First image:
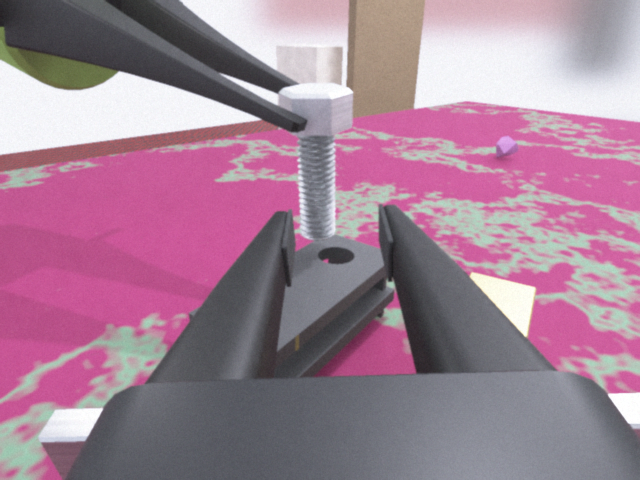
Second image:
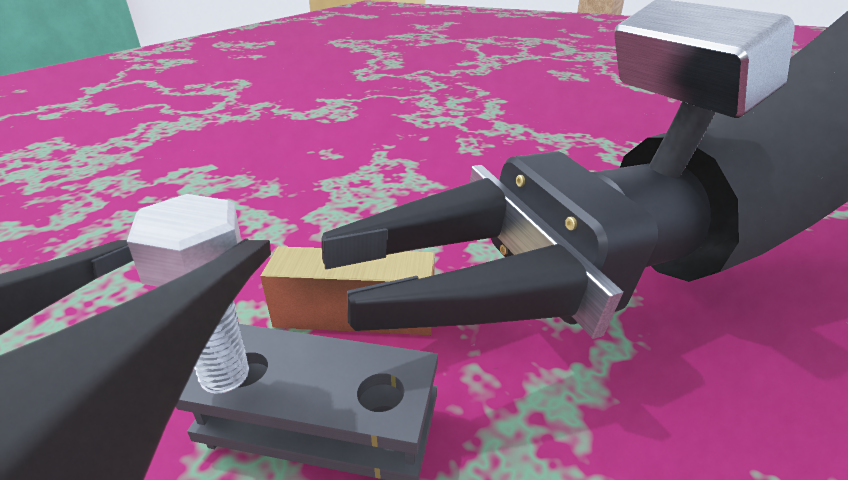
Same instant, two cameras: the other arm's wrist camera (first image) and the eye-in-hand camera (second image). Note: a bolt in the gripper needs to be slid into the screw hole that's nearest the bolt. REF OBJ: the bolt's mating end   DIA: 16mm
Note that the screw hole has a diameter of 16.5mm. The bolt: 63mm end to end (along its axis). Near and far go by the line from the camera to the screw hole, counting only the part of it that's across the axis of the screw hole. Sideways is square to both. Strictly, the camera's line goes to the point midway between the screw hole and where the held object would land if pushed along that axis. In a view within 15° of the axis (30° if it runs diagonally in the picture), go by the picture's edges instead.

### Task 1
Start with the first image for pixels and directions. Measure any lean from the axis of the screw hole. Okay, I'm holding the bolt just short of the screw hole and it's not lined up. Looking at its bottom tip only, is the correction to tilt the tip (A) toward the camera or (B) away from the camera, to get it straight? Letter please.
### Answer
A
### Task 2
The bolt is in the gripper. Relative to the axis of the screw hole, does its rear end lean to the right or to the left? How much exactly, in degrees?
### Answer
left, 1 deg
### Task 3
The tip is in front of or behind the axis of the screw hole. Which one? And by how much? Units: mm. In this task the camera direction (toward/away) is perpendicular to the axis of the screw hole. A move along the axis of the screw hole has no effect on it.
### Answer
behind, 5.7 mm
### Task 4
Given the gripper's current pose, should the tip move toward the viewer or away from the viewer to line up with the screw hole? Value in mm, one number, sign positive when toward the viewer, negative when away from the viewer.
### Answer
5.7
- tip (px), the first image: [317, 233]
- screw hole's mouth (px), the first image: [336, 255]
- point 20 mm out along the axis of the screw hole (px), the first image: [337, 213]
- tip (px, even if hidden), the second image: [224, 375]
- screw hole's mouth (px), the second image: [244, 369]
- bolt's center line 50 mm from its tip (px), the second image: [193, 255]
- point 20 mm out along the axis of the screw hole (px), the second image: [232, 329]
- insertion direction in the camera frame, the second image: [0.00, 0.84, 0.55]
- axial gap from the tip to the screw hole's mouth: 8.1 mm
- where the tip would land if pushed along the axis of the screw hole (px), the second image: [230, 391]
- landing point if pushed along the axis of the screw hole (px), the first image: [317, 249]
